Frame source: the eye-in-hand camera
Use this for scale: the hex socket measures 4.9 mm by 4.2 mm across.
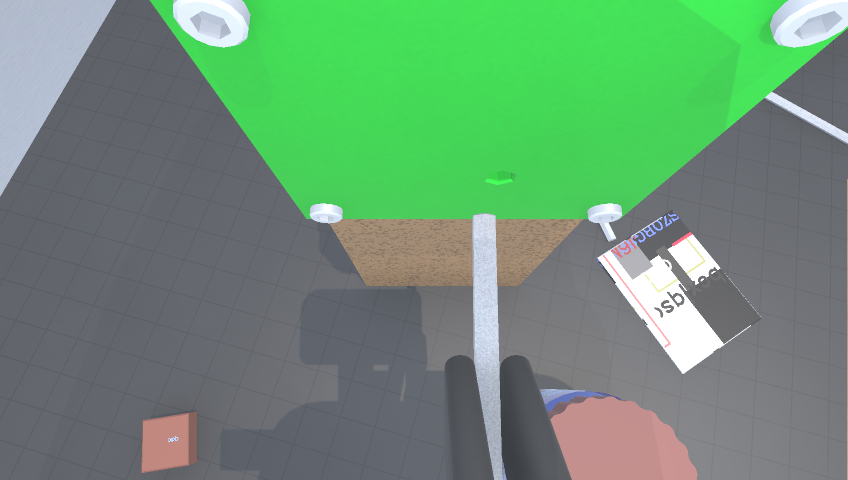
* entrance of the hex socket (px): (500,178)
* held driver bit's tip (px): (483,216)
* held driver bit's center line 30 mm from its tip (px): (487,404)
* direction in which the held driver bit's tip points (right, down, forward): [0.01, -0.97, 0.23]
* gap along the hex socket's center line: 7.1 mm
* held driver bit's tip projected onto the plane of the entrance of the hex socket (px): (481,177)
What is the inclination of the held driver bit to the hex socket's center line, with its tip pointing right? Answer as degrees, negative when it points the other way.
1
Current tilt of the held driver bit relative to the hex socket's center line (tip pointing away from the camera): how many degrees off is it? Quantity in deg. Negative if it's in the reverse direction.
-3
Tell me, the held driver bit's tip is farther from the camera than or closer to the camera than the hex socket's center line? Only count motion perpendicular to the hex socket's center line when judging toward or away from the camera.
closer
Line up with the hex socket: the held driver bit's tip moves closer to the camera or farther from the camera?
farther
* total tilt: 4°
